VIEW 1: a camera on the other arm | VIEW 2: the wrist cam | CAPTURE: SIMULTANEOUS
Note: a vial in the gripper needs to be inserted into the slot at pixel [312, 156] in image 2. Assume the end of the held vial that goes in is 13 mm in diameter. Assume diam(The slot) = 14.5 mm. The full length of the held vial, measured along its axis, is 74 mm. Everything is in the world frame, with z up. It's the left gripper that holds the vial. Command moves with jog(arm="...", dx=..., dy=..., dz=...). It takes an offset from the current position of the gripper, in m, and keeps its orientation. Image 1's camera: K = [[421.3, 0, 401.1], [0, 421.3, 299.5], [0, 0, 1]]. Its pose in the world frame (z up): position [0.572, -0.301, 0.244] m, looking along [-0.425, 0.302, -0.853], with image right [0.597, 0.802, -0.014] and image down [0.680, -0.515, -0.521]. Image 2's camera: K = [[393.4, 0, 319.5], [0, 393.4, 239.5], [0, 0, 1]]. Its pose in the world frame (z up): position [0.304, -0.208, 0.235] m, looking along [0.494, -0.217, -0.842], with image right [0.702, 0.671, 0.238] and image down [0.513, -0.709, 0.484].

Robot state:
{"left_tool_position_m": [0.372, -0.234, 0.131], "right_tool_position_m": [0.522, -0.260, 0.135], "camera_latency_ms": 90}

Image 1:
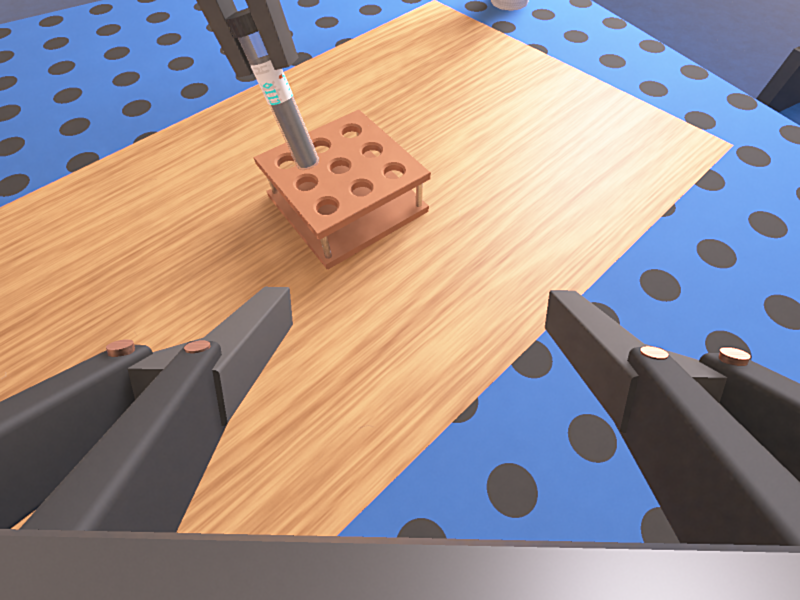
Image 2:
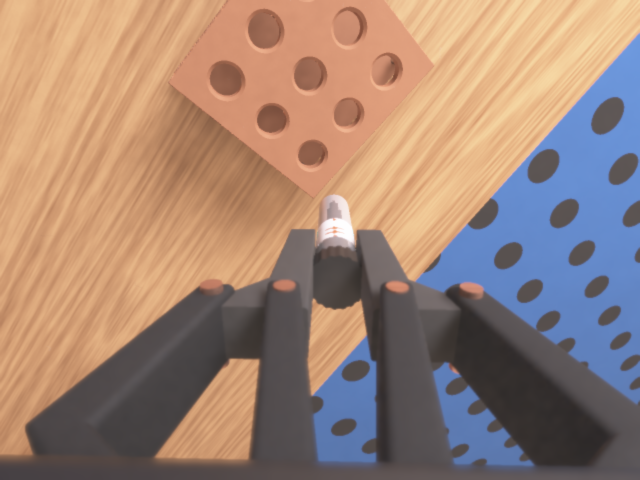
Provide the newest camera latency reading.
90 ms
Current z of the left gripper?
0.131
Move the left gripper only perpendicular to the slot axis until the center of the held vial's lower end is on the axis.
jog(arm="left", dx=-0.007, dy=0.008, dz=0.000)
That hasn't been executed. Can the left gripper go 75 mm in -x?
jog(arm="left", dx=-0.075, dy=0.000, dz=0.000)
